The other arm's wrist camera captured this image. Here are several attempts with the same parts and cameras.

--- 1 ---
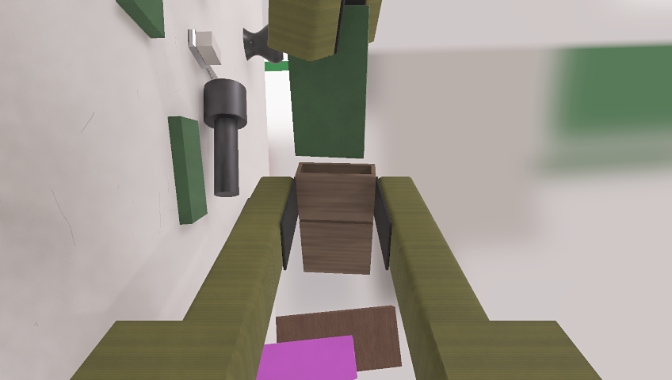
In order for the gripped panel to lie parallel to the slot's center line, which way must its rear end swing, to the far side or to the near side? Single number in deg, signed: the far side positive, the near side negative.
-2.4
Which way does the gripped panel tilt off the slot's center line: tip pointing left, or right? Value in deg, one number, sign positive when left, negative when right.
0.2
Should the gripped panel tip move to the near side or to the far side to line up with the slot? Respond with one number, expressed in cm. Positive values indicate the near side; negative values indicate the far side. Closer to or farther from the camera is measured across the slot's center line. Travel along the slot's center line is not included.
0.36
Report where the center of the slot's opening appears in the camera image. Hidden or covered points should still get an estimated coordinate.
(336, 168)

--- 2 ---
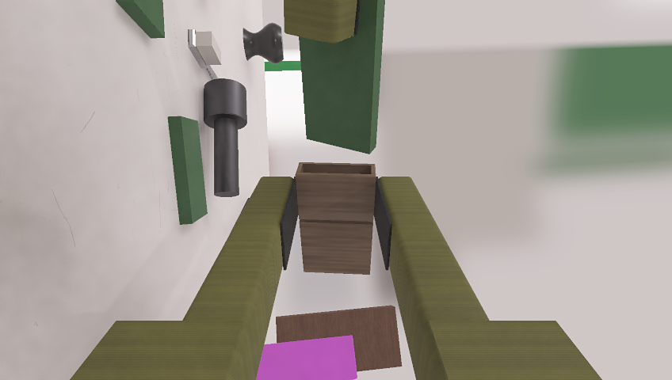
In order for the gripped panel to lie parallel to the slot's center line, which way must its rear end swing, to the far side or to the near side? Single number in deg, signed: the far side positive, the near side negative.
3.2
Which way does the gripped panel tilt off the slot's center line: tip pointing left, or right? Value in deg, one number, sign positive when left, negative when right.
-0.2
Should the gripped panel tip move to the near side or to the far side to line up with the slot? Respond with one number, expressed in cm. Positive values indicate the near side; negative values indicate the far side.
0.18
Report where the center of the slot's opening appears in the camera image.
(336, 168)
